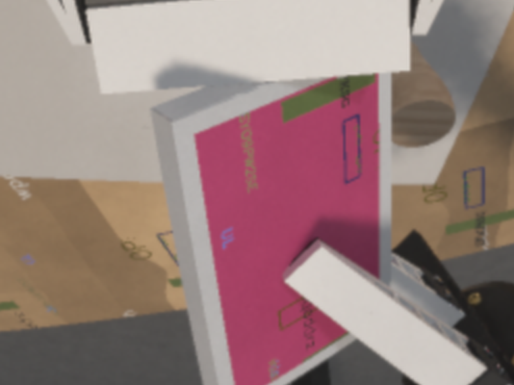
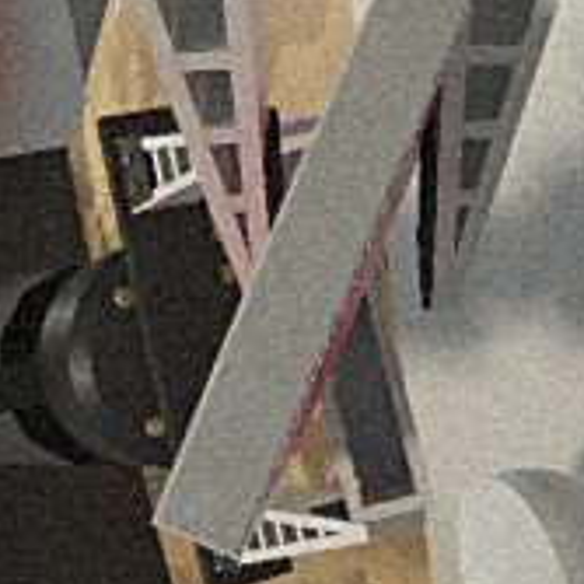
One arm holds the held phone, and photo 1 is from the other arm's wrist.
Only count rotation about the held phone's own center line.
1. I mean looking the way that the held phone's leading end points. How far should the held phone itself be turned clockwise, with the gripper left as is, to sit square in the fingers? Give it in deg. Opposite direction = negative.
-24
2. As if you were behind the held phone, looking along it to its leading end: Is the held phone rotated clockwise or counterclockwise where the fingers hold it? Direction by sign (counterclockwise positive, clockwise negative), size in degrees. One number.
-24
